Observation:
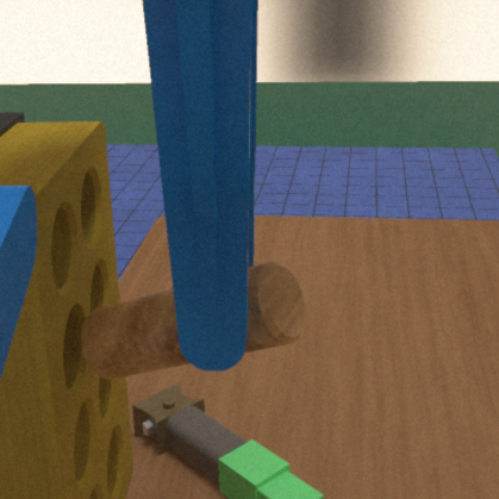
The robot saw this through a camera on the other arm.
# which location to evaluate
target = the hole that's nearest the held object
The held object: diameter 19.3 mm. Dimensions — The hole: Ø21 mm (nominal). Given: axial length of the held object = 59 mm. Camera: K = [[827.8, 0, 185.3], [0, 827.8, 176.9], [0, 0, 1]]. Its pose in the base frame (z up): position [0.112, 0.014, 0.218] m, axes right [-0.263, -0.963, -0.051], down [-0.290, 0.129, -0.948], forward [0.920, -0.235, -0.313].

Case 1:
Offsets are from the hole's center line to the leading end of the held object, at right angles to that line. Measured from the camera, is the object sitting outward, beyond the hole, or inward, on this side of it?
Outward
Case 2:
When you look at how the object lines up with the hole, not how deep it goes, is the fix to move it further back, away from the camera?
No
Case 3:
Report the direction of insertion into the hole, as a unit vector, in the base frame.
[0.38, 0.92, 0.00]
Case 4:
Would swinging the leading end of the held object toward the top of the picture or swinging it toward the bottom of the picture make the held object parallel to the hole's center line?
Up
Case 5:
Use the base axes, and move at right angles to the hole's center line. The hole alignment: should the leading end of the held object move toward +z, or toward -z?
+z
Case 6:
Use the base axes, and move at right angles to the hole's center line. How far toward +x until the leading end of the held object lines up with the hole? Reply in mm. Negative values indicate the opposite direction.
-4.8
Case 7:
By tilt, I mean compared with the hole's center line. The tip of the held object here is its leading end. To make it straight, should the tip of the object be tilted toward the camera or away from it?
The tip should be tilted 30.6° toward the camera.
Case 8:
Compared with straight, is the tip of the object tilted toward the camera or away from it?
The tip is tilted 30.6° away from the camera.
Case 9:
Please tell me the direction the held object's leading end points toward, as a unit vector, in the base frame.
[0.64, 0.65, -0.41]
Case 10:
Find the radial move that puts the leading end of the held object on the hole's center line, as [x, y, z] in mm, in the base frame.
[-4.8, 2.0, 1.3]
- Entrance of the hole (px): [76, 349]
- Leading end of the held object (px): [103, 343]
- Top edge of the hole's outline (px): [77, 309]
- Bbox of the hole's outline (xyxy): [65, 309, 86, 389]
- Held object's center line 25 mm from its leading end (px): [174, 327]
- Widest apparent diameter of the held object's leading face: 62 px
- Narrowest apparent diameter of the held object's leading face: 42 px
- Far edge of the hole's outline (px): [85, 349]
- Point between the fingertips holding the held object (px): [220, 334]
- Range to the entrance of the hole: 22.6 cm
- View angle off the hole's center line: 74.9°
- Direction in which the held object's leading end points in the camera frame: [-0.78, 0.28, 0.56]
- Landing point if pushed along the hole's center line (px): [81, 343]
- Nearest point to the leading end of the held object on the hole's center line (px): [98, 349]
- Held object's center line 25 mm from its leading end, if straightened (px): [195, 345]
